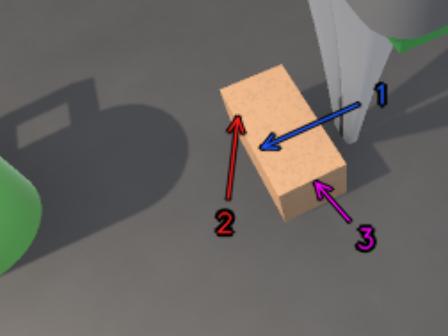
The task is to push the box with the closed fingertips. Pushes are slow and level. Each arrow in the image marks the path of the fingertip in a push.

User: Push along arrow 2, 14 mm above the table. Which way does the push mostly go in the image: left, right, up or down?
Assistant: up

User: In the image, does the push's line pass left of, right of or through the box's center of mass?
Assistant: Left of it

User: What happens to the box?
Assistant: It slides, and turns clockwise by about 10° (seen from above).
